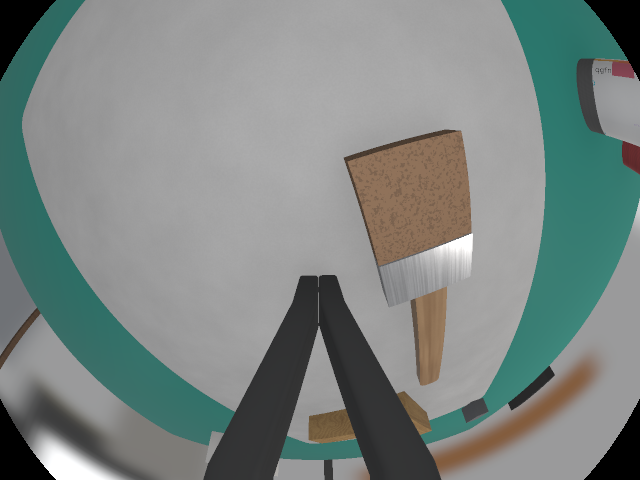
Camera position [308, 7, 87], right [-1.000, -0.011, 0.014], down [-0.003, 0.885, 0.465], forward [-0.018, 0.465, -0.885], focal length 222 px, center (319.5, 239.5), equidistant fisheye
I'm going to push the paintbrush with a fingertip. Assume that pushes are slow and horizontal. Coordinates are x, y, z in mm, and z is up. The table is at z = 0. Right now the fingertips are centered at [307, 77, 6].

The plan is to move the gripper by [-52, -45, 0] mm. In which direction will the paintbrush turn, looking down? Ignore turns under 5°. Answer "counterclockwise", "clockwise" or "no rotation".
clockwise

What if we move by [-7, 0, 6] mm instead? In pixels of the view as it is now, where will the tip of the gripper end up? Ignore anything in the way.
[334, 299]
